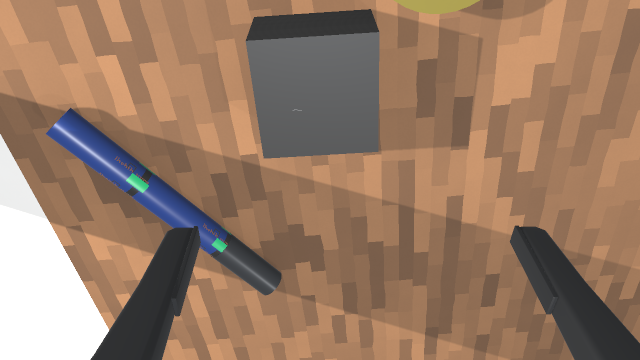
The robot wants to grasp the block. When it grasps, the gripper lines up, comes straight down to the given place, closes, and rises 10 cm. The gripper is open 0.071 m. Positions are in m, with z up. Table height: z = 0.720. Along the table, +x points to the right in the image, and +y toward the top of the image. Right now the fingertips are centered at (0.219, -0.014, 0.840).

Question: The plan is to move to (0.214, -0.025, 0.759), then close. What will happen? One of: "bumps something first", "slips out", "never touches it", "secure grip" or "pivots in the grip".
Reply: never touches it

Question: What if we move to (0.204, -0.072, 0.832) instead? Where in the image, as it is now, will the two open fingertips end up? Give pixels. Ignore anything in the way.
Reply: (183, 359) and (412, 357)

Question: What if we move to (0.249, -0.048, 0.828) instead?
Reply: (326, 297) and (571, 296)

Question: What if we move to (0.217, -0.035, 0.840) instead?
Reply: (202, 297) and (483, 296)

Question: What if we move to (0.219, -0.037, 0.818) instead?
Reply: (226, 246) and (467, 245)

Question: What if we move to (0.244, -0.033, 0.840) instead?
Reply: (310, 291) and (591, 290)

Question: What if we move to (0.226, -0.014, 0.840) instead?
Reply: (228, 233) and (539, 232)

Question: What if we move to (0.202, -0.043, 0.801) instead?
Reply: (183, 222) and (398, 221)

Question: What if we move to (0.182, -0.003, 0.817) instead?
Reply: (62, 143) and (344, 143)
